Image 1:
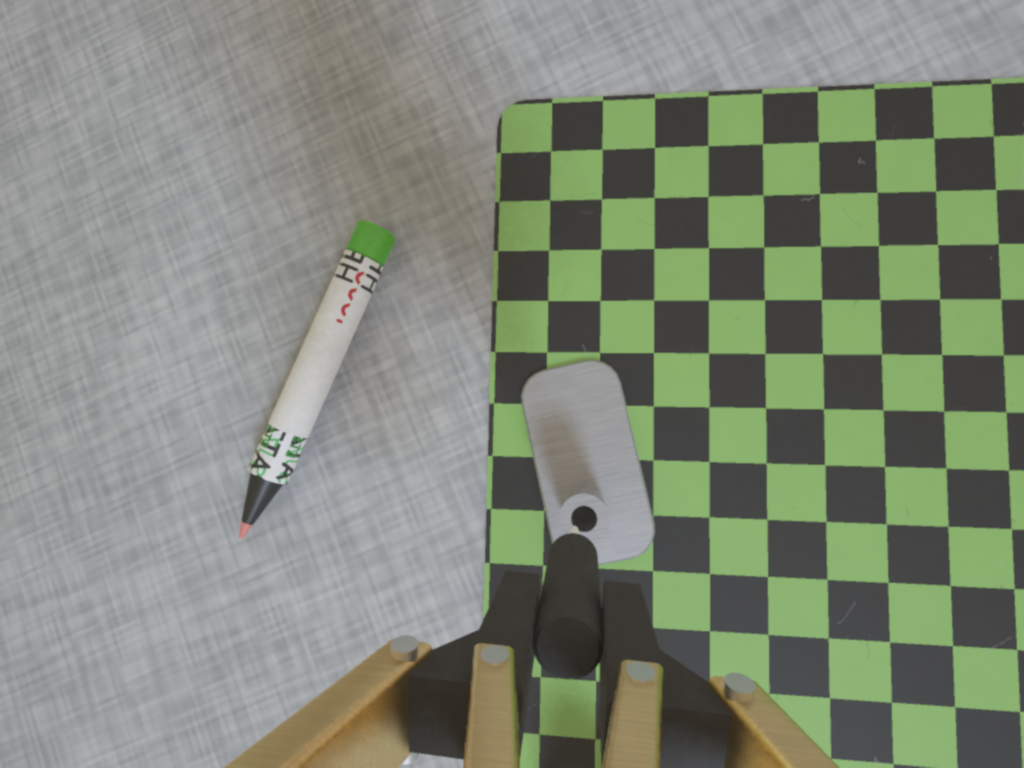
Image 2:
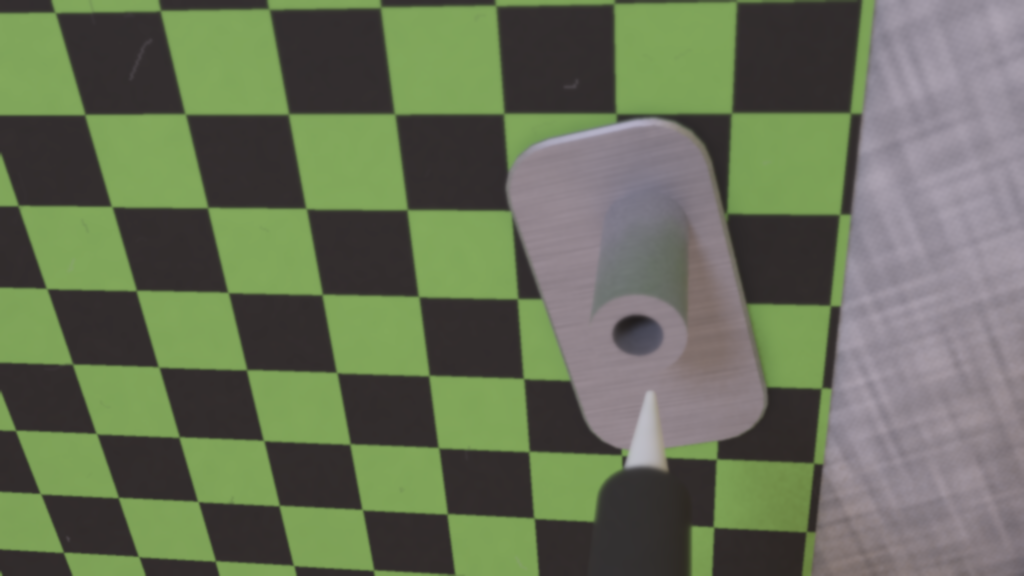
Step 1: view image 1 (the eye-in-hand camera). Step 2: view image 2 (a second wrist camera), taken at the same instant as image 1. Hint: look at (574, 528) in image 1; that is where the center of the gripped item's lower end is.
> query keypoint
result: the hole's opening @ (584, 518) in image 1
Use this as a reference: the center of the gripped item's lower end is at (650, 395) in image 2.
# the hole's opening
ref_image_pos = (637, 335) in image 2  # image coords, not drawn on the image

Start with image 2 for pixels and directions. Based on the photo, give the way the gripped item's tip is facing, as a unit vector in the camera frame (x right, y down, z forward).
[0.14, -0.44, 0.89]
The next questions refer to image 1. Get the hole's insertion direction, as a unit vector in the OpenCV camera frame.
[0.12, 0.09, 0.99]
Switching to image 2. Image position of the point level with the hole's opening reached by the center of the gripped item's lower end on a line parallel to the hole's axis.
(654, 330)
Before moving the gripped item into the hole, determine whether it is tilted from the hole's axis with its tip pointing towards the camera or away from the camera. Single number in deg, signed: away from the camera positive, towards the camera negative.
+7.6
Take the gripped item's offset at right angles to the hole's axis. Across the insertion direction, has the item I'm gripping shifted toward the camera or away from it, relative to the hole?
It has shifted toward the camera.
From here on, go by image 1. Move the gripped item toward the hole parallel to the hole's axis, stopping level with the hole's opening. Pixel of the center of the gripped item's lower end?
(575, 521)
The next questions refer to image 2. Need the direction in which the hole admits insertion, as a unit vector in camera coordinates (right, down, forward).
[0.13, -0.55, 0.82]
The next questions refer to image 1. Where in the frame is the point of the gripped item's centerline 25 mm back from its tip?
(573, 552)
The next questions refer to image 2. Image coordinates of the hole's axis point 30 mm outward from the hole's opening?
(629, 449)
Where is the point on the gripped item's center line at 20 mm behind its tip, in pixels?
(646, 465)
